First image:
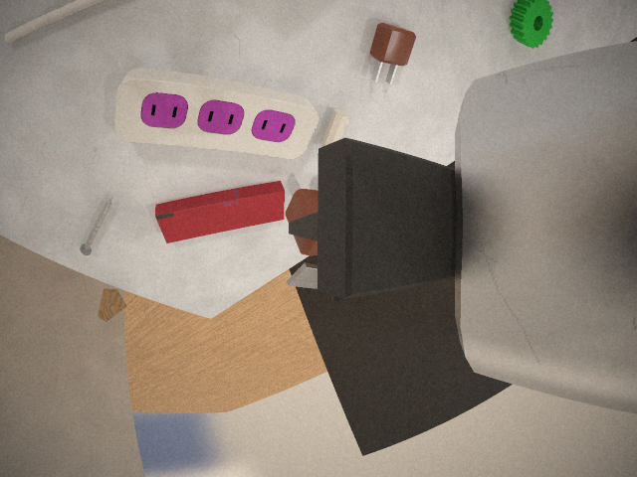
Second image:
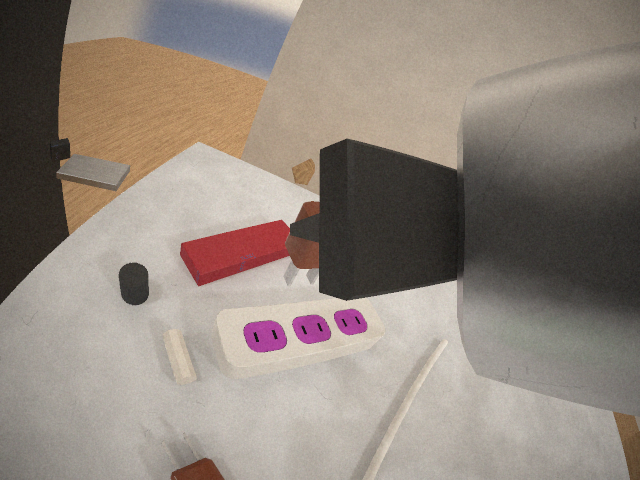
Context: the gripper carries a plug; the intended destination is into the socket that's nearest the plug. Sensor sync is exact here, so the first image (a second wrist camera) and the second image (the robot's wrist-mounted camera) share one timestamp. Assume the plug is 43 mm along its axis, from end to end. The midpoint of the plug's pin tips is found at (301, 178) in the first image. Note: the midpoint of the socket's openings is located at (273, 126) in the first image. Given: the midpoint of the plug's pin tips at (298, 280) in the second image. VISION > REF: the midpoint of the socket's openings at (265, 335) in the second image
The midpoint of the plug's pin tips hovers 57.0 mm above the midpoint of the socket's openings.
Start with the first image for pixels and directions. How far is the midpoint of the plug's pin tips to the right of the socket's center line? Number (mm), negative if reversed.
0.7
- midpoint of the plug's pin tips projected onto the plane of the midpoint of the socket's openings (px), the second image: (266, 337)
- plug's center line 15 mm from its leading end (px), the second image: (309, 260)

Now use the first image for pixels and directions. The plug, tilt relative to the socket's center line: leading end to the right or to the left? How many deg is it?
0°

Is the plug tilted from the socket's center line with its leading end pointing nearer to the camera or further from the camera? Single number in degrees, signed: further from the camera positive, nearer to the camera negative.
0
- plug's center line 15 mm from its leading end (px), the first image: (310, 198)
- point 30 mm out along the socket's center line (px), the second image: (280, 309)
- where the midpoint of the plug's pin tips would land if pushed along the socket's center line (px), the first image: (274, 125)
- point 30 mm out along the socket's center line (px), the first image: (285, 151)

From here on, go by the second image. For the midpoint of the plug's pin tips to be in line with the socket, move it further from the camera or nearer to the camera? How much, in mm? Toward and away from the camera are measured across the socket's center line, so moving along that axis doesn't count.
0.8 mm further
